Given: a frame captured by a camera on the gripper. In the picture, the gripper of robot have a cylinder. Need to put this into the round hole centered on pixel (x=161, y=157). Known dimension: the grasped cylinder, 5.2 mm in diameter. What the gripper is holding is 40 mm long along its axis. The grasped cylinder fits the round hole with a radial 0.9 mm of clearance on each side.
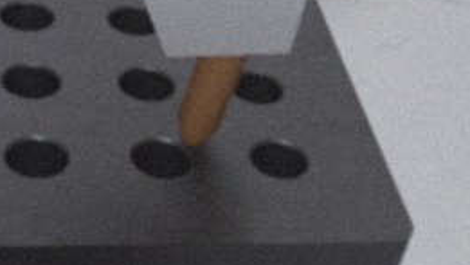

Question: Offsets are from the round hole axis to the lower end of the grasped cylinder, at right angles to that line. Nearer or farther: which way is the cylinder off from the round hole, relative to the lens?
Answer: Farther
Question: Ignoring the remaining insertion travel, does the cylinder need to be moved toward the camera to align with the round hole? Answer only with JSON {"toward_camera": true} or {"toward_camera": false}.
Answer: {"toward_camera": true}
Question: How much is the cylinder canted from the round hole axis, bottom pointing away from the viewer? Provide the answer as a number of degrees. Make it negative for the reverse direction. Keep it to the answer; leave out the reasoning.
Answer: 5.1
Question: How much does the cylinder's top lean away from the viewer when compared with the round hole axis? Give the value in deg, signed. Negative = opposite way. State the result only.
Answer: -5.1
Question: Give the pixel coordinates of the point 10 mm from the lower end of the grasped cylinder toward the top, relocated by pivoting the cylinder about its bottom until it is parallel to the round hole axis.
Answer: (203, 68)
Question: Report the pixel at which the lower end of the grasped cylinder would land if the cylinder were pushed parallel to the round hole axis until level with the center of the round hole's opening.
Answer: (191, 139)
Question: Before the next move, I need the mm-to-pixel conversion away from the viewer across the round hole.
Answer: 5.5
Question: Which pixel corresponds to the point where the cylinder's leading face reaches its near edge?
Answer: (190, 145)
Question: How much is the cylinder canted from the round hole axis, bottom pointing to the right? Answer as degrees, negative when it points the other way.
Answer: -8.1
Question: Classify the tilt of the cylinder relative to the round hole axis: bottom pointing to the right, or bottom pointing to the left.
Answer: left
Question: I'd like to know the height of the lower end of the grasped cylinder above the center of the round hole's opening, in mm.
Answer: 0.4
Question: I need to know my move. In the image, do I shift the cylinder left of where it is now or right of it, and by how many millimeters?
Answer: Left of it, 3.1 mm
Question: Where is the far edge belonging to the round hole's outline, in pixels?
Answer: (164, 139)
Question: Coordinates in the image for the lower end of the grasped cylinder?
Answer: (191, 137)
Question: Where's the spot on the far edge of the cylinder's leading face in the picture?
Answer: (192, 129)
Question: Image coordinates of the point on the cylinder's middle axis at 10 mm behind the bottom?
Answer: (215, 75)
